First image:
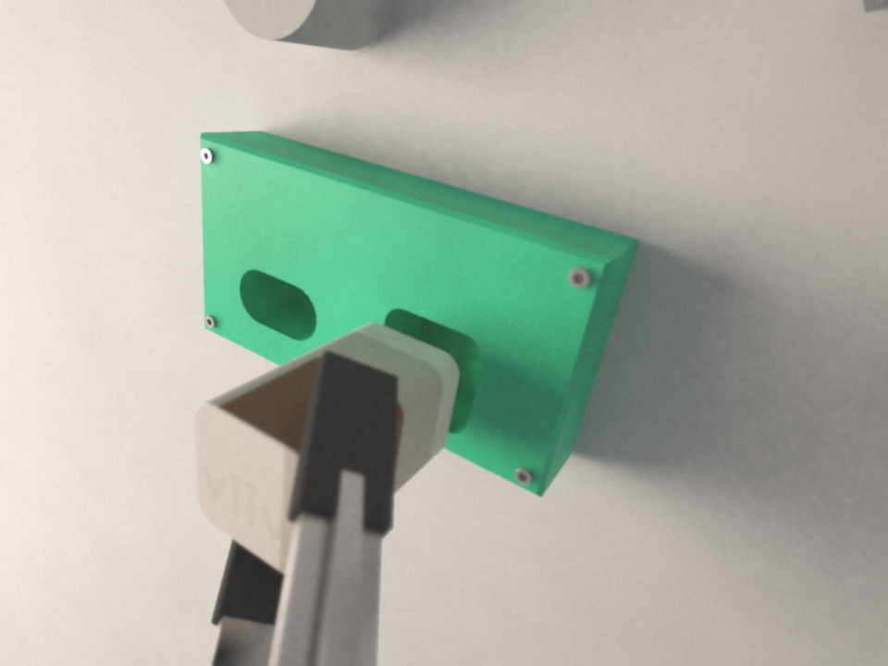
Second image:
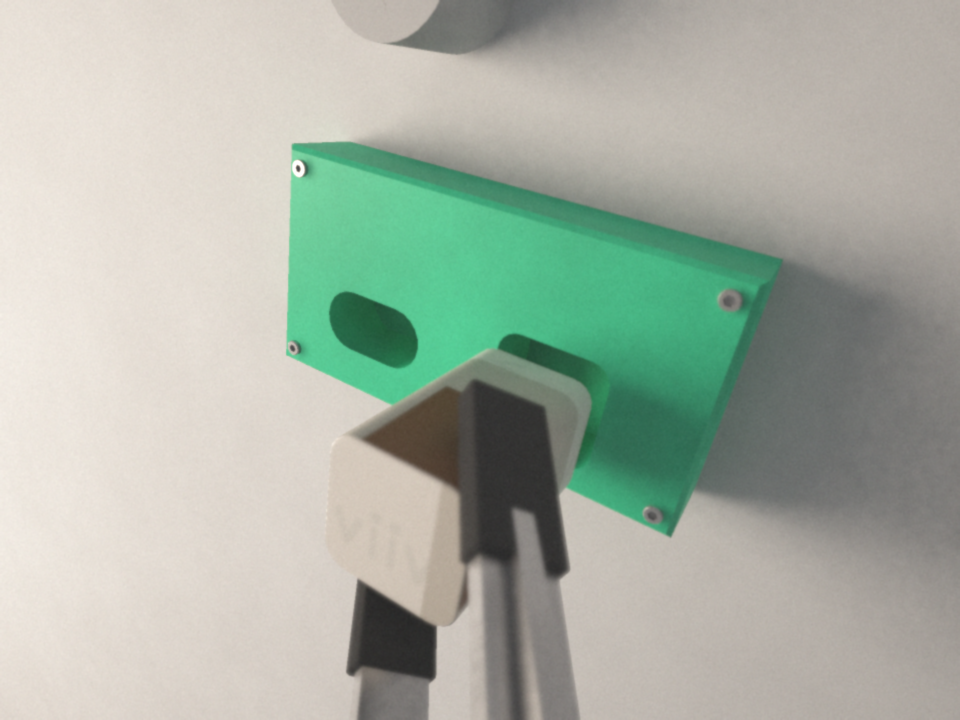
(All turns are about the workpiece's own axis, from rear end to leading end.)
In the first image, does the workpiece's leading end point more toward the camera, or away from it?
away

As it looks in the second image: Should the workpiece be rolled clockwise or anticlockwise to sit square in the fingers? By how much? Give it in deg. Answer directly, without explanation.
clockwise, 25 degrees
